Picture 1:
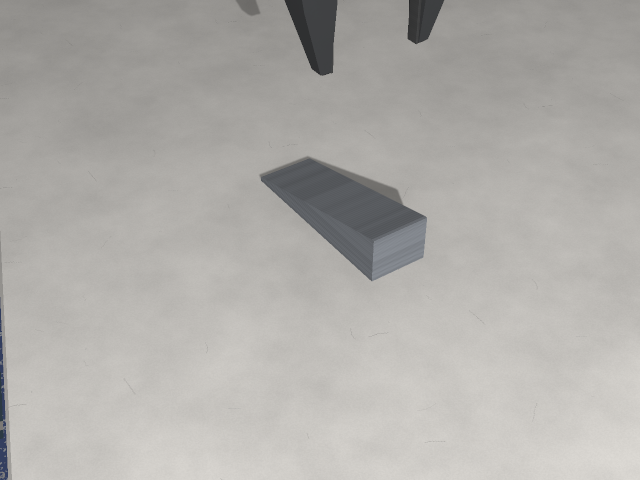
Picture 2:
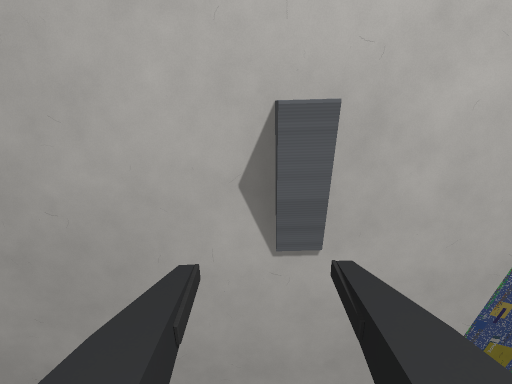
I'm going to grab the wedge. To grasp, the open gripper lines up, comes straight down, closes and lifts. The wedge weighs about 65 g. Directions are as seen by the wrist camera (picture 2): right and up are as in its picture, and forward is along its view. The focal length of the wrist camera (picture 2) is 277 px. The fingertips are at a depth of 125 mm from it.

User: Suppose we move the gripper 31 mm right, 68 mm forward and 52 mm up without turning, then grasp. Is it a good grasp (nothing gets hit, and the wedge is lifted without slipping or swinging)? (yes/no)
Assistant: yes
